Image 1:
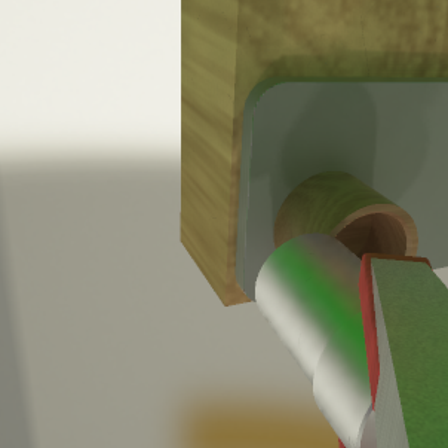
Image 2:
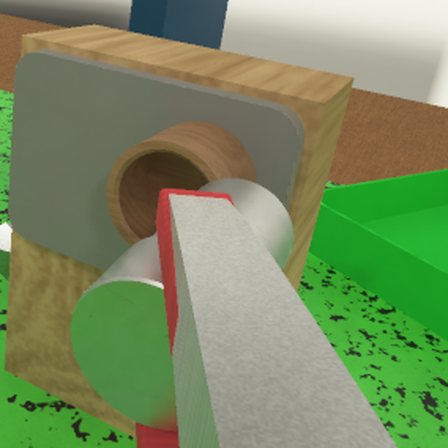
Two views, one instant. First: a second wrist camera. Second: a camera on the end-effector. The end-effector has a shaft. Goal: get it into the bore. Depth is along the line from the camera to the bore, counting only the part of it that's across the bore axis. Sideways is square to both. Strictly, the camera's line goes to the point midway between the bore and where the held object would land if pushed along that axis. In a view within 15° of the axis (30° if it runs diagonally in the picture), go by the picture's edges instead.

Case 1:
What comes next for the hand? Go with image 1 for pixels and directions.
Swing the shaft's back end 4° to the far side, pivoting on its tip. Shift the shaft 15.6 mm toward the top of the picture and 14.4 mm to the far side. Then guide it straight in.
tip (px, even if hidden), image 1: (301, 278)
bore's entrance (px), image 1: (367, 261)
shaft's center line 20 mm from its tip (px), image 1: (338, 318)
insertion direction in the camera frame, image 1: [-0.49, -0.44, 0.75]
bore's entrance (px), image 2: (163, 204)
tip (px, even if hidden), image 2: (239, 227)
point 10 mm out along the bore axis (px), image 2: (146, 217)
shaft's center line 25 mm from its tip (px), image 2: (205, 274)
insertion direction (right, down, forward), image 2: [0.49, -0.28, 0.83]
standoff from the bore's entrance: 0.9 mm
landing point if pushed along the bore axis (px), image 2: (240, 226)
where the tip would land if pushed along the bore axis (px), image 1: (300, 276)
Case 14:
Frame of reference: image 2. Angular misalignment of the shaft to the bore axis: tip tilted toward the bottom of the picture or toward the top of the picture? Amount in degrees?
4° up
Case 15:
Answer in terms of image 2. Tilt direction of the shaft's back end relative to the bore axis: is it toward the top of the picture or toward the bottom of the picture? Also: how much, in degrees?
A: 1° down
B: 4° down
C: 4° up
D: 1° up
B
